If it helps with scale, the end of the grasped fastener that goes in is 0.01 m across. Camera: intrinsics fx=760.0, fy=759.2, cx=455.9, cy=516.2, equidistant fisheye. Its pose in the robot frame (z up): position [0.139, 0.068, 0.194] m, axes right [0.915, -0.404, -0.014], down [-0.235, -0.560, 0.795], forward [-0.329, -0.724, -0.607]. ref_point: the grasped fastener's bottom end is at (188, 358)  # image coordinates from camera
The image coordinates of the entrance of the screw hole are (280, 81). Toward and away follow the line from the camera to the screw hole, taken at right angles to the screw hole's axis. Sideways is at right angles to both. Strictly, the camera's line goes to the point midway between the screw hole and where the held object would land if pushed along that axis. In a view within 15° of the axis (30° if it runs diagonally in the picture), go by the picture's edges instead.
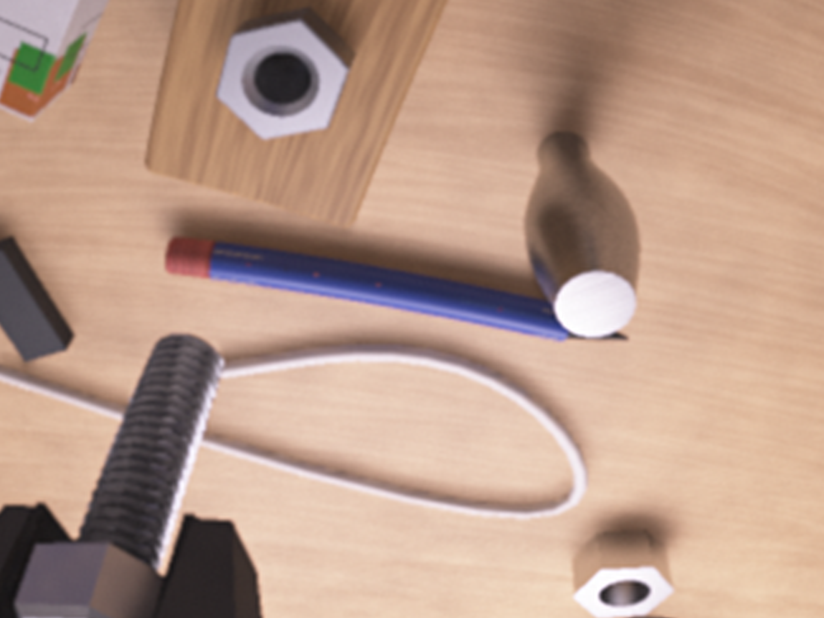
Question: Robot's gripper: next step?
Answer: Tilt the grasped fastener's back end 3° toward the viewer, pivoting on its tip. Move the grasped fastener 6.0 mm to the left and 9.5 mm toward the viewer. Then guide it straight in.
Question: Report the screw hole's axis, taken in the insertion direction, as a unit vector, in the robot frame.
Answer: [0.00, 0.00, -1.00]
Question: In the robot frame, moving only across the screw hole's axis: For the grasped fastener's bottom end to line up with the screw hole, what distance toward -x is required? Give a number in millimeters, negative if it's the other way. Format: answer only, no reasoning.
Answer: -4.6
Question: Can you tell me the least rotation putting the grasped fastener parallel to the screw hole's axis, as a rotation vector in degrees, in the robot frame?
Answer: [-2, 3, 0]
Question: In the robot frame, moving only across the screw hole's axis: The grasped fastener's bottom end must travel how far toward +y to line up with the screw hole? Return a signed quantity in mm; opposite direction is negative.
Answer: 10.3
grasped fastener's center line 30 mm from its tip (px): (116, 558)
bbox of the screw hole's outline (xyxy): [251, 54, 310, 108]
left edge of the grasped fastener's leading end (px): (154, 344)
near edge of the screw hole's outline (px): (293, 57)
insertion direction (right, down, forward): [0.01, -0.79, 0.61]
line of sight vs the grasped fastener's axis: 48°
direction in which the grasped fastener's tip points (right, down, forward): [0.05, -0.82, 0.57]
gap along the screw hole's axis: 69.4 mm
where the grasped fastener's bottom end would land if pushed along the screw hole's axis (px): (286, 133)
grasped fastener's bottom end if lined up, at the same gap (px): (166, 288)
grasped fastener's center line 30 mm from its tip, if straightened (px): (121, 551)
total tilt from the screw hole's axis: 3°
